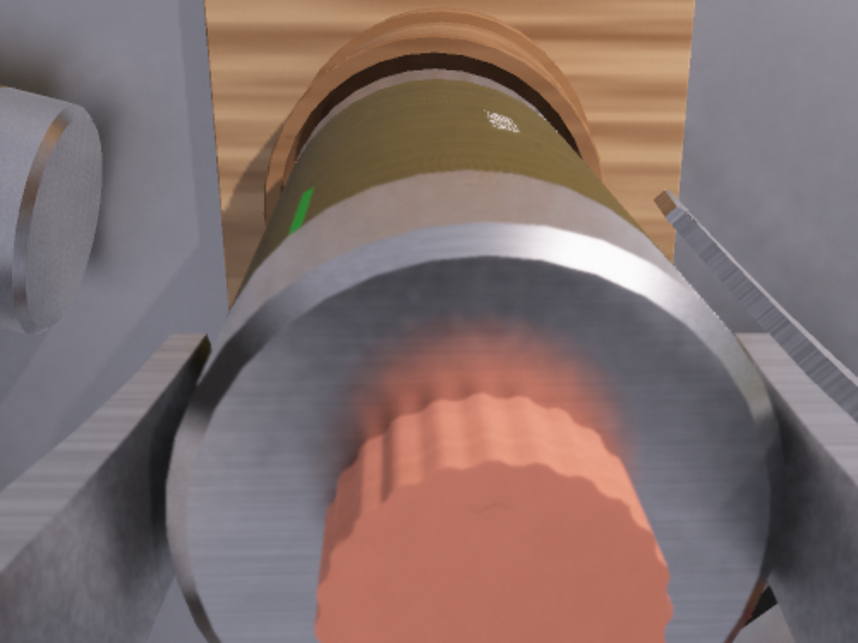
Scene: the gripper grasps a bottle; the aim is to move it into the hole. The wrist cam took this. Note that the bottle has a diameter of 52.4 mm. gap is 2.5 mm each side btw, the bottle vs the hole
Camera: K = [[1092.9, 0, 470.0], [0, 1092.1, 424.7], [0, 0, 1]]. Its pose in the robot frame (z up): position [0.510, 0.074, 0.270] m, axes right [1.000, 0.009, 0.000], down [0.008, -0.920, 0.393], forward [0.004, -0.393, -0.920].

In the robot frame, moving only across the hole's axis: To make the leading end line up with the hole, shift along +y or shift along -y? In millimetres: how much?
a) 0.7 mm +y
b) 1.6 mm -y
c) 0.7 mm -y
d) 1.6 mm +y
c
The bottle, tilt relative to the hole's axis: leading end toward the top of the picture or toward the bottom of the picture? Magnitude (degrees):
1° up
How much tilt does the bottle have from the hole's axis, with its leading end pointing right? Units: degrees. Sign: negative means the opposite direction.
-4
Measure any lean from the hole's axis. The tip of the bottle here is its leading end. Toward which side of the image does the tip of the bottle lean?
Left
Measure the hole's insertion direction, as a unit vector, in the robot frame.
[0.00, 0.00, -1.00]
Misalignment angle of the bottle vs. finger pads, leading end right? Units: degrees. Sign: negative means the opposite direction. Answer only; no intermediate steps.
-4
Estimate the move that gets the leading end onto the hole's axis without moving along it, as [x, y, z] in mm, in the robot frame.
[-0.2, -0.7, 0.0]
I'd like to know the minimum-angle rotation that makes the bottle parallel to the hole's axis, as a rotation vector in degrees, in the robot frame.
[-1, -4, 0]
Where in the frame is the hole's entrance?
[435, 216]
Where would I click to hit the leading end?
[435, 222]
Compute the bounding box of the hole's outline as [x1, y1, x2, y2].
[280, 54, 590, 361]
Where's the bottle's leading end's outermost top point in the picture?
[433, 80]
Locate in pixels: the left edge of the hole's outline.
[280, 216]
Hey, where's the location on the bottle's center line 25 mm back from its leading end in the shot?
[440, 259]
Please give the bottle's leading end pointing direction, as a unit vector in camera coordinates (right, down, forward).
[-0.06, -0.40, 0.91]
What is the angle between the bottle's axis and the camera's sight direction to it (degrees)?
13
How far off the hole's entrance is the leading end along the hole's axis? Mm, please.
Can't tell exactly when looking along the axis: roughly 0 to 13 mm. A side view would settle it.
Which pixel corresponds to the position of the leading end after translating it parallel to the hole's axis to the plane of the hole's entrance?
[436, 212]
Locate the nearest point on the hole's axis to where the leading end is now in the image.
[434, 225]
